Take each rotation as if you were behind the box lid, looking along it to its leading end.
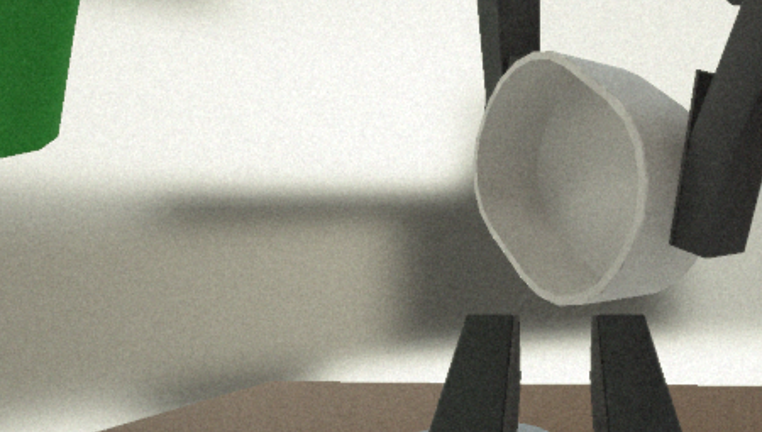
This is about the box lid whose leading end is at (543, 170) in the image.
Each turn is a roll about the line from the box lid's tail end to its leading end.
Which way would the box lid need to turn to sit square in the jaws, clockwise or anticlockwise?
clockwise
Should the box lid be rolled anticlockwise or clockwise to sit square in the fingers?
clockwise
